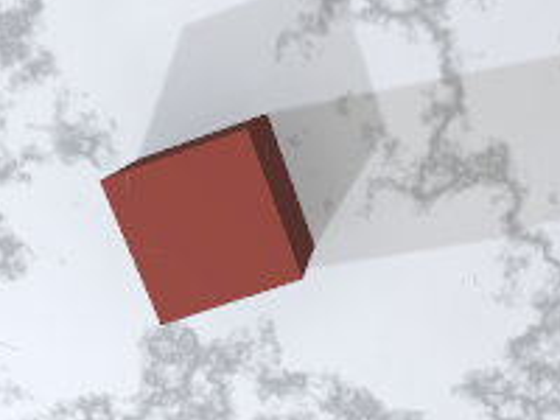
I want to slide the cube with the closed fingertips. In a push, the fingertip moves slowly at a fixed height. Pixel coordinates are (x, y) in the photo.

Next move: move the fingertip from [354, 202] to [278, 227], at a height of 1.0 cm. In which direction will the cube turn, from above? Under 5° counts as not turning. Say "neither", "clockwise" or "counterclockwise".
clockwise
